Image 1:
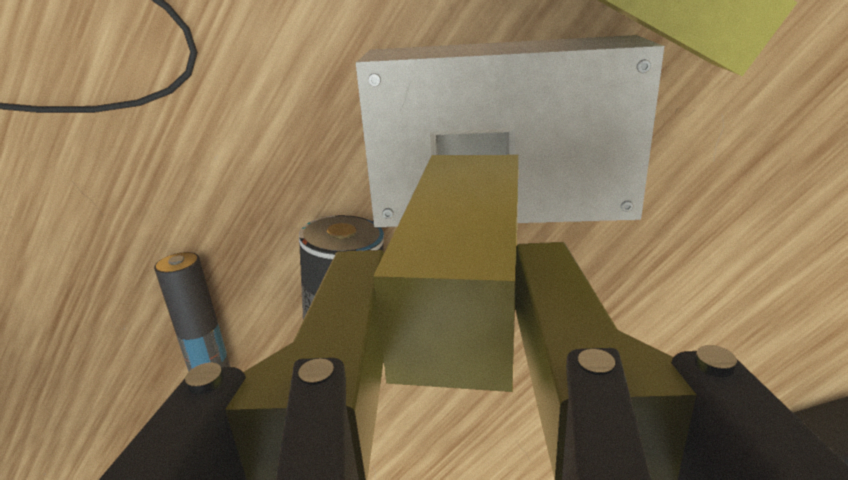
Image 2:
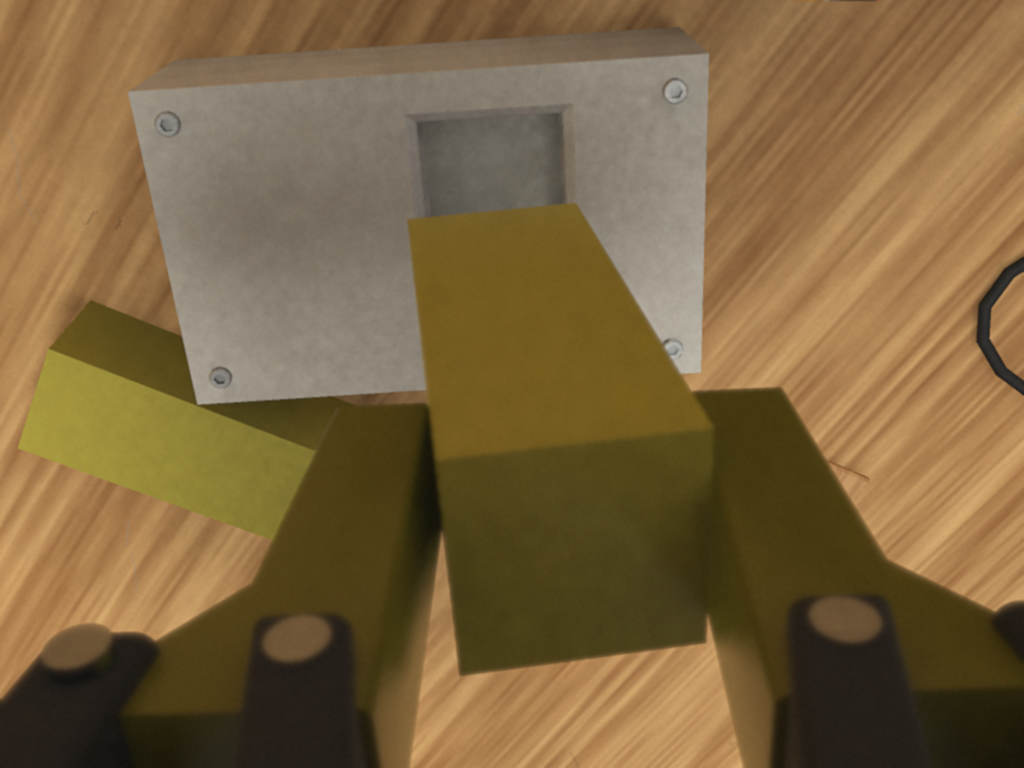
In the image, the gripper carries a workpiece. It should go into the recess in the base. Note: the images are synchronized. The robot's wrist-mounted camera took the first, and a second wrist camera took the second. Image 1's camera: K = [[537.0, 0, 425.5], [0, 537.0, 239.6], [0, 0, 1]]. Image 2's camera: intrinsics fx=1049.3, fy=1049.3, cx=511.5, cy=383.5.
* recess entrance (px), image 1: [473, 170]
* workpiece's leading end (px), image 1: [475, 195]
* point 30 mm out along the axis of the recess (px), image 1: [475, 205]
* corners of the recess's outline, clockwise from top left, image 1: [435, 136], [509, 133], [508, 201], [439, 204]
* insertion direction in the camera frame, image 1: [0.06, -0.46, 0.89]
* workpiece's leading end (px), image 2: [497, 289]
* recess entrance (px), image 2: [494, 191]
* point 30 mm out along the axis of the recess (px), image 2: [496, 251]
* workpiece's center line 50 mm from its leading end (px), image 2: [553, 470]
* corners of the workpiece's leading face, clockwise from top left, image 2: [407, 219], [576, 202], [581, 355], [423, 372]
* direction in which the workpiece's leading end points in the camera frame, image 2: [-0.13, -0.45, 0.89]
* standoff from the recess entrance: 34 mm
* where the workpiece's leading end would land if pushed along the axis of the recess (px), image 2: [495, 217]
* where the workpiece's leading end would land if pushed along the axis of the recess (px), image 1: [473, 157]
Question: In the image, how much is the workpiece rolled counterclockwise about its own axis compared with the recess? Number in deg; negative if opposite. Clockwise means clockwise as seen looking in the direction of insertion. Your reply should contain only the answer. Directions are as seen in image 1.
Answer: 0
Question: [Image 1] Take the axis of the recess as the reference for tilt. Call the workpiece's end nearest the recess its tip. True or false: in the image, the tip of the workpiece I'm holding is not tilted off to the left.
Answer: True
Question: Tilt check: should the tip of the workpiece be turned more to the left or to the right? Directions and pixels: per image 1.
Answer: left
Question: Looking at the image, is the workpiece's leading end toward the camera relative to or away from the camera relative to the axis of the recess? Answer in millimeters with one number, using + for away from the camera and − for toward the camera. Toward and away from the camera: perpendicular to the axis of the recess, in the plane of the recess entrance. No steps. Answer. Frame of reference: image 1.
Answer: -5
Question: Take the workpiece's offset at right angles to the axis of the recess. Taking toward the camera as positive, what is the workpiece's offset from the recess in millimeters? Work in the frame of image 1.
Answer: 5 mm
